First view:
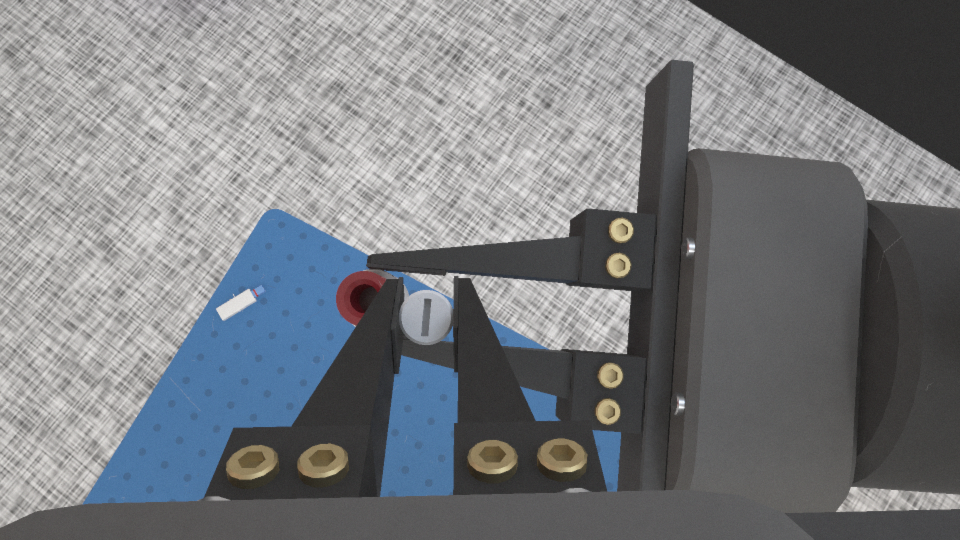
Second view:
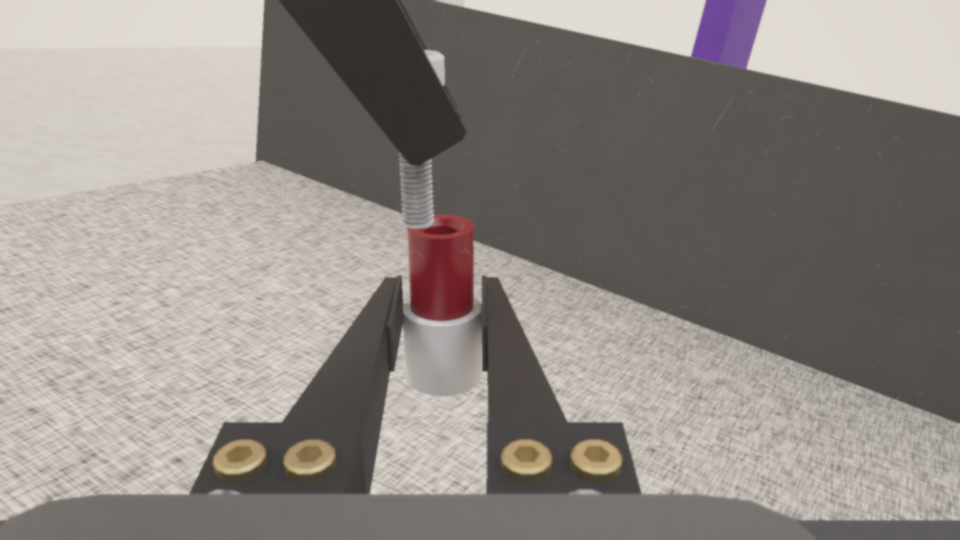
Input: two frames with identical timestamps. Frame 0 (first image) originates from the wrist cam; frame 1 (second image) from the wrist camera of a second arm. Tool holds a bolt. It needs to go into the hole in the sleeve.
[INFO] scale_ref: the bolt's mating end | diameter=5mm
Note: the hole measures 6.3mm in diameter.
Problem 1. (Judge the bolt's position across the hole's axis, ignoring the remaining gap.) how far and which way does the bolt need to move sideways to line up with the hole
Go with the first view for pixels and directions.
15 mm left

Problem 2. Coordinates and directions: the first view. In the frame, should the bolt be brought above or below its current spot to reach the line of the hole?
Above

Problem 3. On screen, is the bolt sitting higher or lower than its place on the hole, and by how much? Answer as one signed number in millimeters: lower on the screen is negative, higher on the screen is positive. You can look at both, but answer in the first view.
-4 mm

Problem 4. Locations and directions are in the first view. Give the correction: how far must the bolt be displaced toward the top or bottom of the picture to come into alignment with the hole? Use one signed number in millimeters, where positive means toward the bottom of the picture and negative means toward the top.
-4 mm
